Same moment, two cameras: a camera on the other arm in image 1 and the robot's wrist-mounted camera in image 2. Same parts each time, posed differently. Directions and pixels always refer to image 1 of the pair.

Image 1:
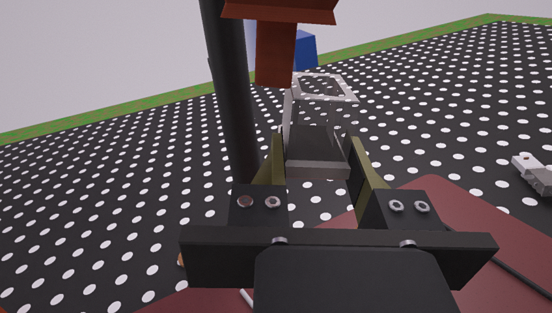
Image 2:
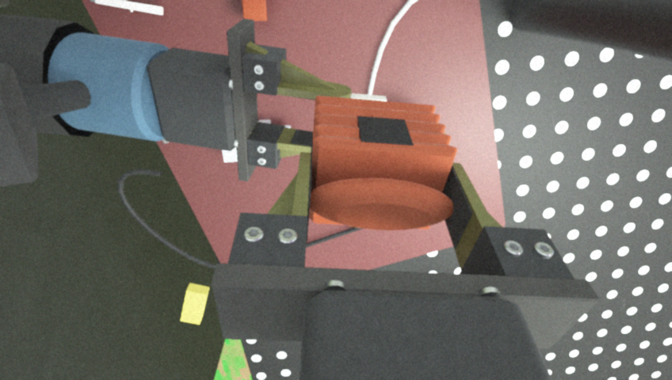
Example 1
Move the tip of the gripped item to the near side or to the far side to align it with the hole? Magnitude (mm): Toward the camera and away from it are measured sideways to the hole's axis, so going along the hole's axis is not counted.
0.9 mm to the near side
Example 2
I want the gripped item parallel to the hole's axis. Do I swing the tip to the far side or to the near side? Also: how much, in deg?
0 deg
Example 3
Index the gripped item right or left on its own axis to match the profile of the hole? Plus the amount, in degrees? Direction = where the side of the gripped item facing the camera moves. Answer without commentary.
0 deg
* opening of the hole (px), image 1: (319, 84)

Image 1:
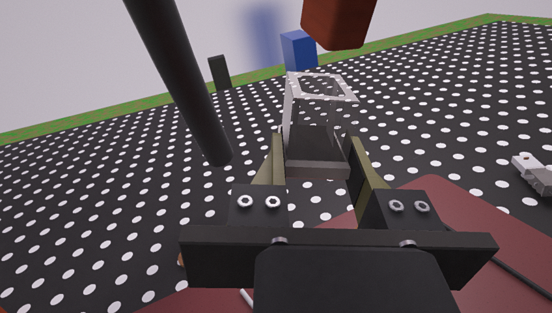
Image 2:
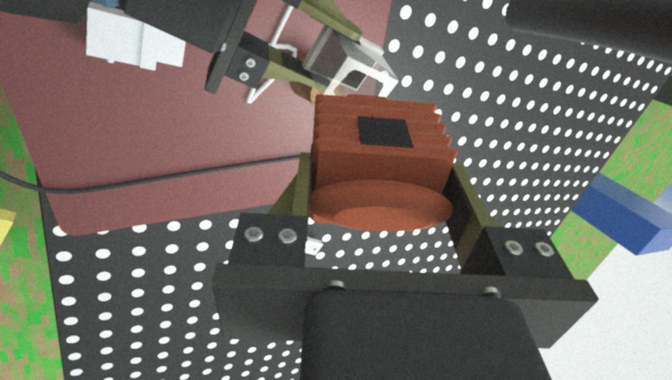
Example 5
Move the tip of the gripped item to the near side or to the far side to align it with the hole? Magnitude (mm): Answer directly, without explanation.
5.5 mm to the far side
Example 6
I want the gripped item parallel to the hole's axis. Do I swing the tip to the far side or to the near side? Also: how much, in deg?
17 deg to the near side
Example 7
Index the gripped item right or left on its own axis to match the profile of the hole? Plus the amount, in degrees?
26 deg left
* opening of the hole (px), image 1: (319, 84)

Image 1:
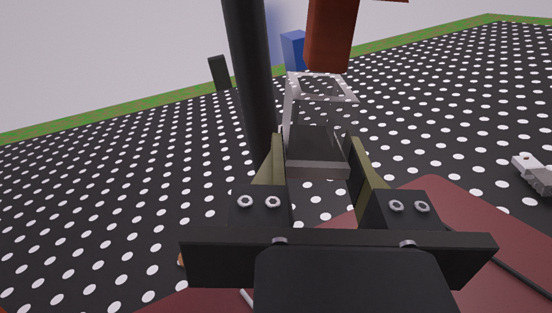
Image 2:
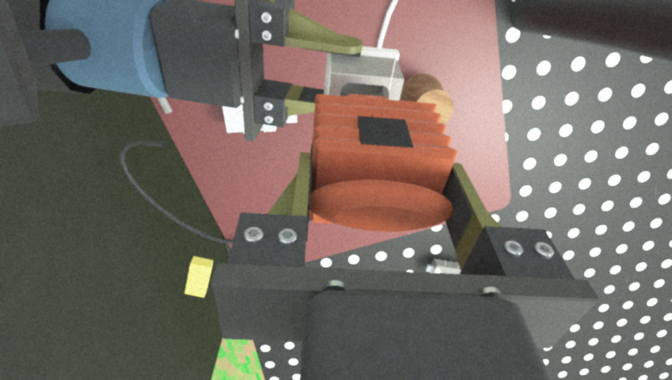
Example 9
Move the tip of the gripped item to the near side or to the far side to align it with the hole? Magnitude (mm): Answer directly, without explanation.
0.0 mm
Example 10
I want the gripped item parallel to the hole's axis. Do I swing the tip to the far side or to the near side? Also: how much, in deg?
0 deg
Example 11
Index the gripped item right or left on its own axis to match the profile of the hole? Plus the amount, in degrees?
0 deg
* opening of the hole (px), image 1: (319, 84)
